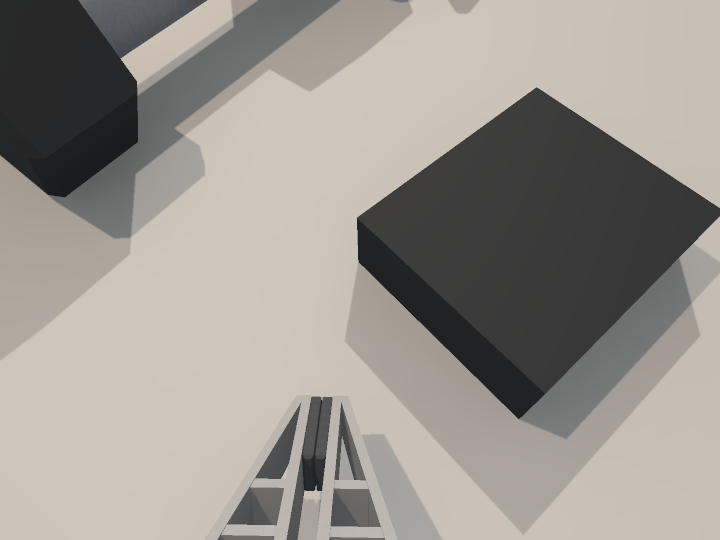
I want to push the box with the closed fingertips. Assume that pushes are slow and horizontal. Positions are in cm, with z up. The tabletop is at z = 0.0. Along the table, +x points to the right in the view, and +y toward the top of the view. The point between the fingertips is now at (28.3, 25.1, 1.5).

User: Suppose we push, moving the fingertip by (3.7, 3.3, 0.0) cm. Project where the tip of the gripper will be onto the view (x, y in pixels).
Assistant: (479, 277)

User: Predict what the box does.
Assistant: It slides along with almost no turn.
